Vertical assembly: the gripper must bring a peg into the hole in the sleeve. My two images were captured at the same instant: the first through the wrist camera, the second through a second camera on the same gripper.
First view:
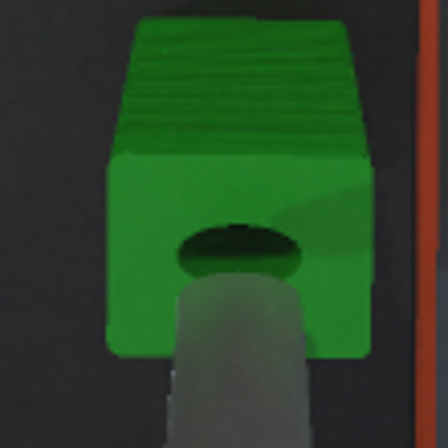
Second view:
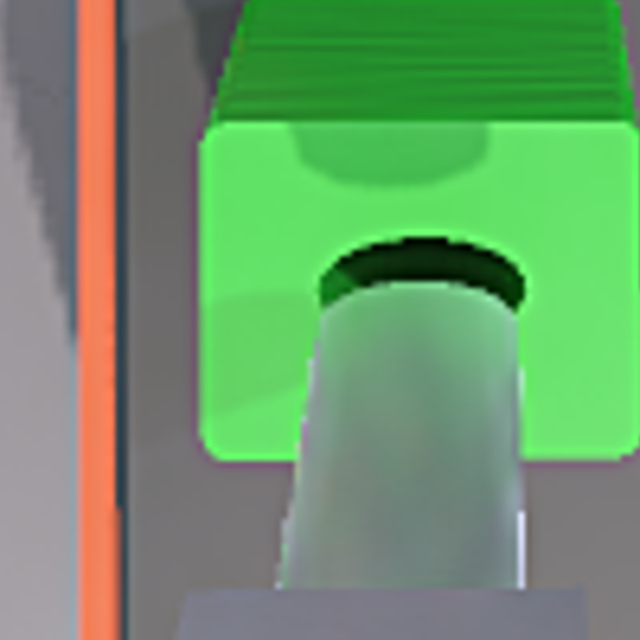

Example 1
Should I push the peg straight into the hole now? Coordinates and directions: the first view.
Yes. It's lined up and straight, so guide it straight in.
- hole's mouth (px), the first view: [239, 256]
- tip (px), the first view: [240, 301]
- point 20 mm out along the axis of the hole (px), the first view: [238, 403]
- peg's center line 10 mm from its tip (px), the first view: [239, 376]
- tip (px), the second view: [417, 329]
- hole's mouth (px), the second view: [422, 289]
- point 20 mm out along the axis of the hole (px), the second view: [413, 417]
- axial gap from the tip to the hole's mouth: 6.8 mm
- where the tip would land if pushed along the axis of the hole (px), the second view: [420, 289]
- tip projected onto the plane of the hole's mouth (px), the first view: [240, 256]
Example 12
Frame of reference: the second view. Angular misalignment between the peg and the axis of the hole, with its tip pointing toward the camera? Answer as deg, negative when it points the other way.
0
